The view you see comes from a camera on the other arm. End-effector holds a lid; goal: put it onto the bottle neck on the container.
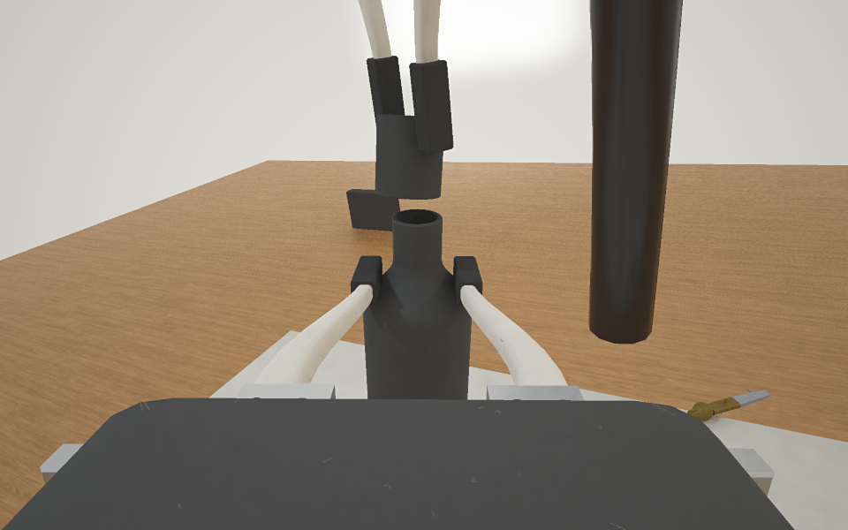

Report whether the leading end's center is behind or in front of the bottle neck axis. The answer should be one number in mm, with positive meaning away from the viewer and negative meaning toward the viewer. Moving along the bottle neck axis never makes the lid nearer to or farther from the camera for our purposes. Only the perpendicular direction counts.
4
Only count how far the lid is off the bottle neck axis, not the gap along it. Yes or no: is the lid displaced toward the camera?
No
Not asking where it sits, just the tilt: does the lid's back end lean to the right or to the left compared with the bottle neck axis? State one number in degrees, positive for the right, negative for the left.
3
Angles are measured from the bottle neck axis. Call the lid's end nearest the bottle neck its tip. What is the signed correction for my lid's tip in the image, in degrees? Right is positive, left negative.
3°
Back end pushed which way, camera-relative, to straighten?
Toward the camera.
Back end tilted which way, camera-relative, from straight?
Away from the camera.
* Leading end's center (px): (407, 195)
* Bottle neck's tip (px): (417, 216)
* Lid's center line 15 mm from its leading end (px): (409, 145)
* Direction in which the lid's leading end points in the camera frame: [-0.05, 0.96, 0.26]
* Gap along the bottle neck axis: 6 mm
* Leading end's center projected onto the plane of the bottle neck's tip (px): (408, 213)
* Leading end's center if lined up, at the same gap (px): (417, 198)
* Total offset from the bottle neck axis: 5 mm
